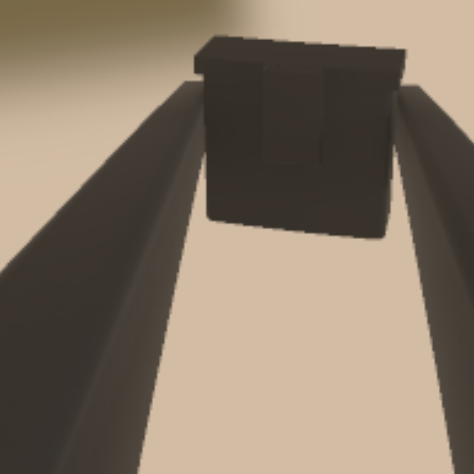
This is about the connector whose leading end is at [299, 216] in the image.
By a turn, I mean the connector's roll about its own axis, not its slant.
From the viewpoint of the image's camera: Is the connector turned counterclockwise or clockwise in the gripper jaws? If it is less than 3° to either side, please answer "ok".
clockwise

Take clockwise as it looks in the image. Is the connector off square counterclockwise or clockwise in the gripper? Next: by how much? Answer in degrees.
11° clockwise
